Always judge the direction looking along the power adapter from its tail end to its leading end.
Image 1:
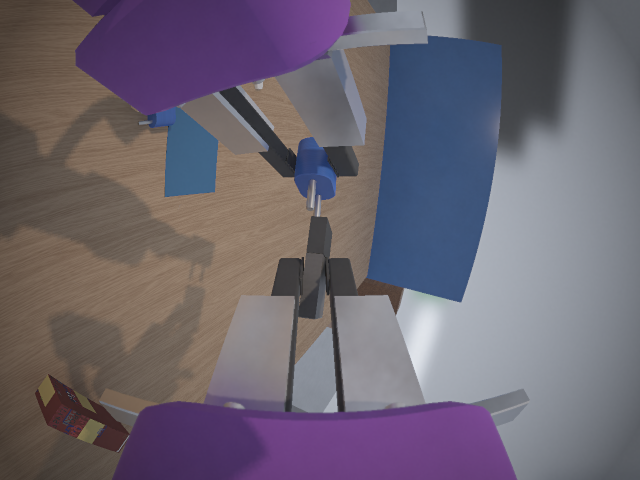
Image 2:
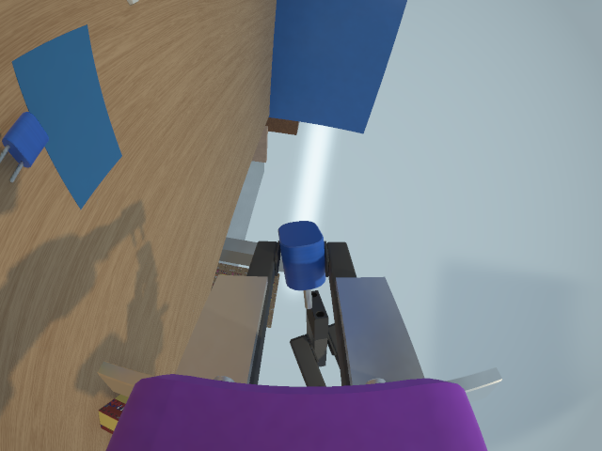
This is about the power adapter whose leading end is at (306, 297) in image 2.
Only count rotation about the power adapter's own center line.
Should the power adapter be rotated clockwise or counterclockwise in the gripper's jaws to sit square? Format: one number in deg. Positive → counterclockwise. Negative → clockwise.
-9

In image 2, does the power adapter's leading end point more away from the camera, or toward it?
Away

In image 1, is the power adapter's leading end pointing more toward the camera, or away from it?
Toward
